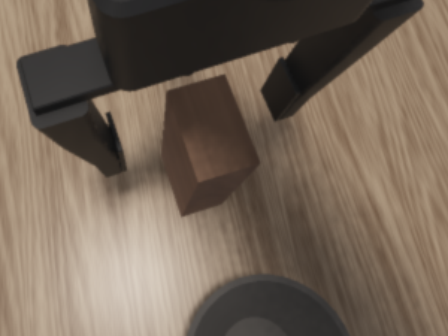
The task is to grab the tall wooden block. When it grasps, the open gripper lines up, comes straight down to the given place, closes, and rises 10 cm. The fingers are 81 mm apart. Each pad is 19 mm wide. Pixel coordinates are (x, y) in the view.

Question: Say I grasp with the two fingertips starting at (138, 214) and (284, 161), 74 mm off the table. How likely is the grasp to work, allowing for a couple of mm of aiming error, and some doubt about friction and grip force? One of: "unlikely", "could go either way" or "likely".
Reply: likely
